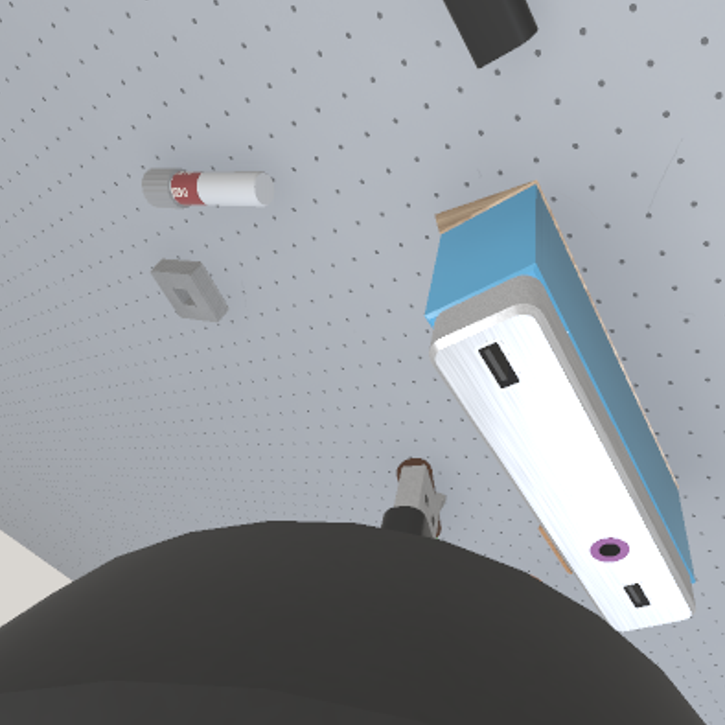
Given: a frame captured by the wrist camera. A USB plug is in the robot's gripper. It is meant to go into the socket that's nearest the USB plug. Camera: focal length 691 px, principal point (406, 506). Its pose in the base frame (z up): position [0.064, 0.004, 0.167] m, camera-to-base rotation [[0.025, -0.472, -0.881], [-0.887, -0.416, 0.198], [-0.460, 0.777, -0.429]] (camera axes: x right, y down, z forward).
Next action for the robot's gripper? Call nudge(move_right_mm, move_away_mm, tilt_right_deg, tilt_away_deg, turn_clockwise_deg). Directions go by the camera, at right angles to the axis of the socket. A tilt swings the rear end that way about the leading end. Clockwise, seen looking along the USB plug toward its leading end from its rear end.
nudge(13.1, 5.7, 1, 1, -18)
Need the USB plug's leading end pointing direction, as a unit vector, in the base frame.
[-0.27, 0.31, -0.91]
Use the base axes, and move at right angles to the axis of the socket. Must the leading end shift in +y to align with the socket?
no
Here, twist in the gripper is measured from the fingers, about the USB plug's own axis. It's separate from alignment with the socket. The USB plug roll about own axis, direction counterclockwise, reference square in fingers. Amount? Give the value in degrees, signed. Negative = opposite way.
16
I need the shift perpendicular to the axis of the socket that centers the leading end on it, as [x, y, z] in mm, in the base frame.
[-5.1, -12.9, -3.2]
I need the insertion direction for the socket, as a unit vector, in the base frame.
[-0.25, 0.32, -0.91]
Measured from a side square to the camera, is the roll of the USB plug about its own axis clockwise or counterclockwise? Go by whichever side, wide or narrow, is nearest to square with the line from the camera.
counterclockwise
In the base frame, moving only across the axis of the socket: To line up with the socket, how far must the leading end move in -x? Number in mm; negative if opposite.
5.1
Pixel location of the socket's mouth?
(499, 366)
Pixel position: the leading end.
(421, 489)
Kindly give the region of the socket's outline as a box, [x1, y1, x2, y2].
[477, 341, 520, 389]
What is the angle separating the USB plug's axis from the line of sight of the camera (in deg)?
45°
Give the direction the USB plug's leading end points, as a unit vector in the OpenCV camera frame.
[0.14, -0.71, 0.69]
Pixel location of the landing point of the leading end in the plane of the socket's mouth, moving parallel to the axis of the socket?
(445, 340)
